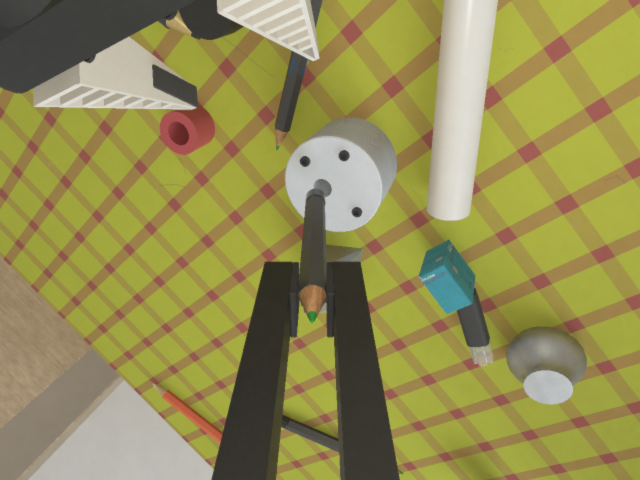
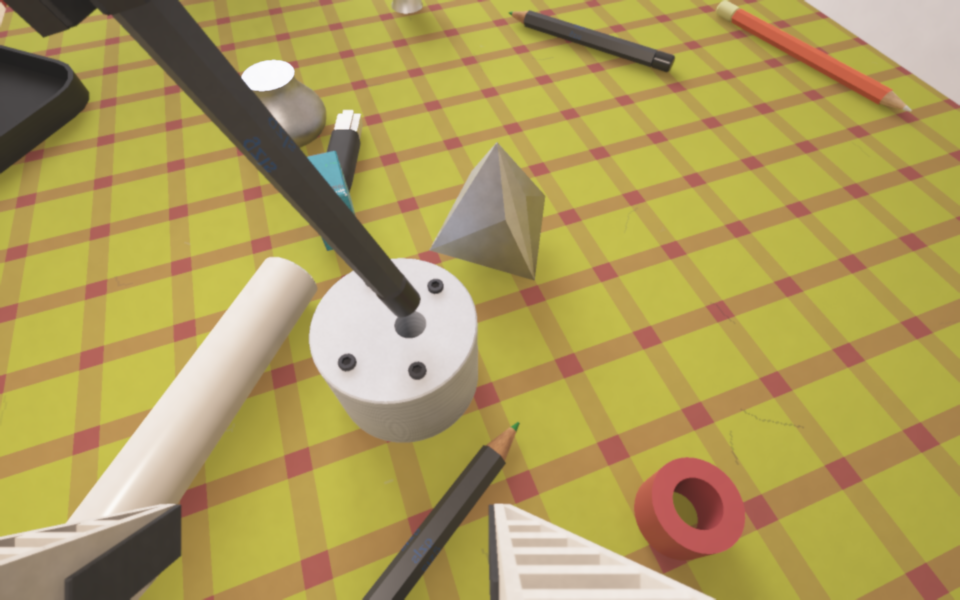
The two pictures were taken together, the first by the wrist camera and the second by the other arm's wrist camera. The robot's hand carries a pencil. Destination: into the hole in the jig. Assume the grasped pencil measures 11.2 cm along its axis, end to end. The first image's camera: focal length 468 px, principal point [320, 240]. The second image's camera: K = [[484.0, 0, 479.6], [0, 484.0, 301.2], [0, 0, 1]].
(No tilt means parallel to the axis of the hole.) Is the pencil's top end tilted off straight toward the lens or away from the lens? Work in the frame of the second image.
Away from the lens, 7.7 degrees.
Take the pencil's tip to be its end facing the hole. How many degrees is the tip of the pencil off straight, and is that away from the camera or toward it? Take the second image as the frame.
7.7°, toward the camera
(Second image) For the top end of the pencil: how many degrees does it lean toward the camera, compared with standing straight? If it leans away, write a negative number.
-7.7°
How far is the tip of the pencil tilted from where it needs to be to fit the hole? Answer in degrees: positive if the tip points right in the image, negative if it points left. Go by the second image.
+18.9°
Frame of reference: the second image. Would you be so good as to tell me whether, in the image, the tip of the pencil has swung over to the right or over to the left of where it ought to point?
It has swung 18.9° over to the right.
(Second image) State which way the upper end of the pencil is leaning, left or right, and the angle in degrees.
Left, 18.9 degrees
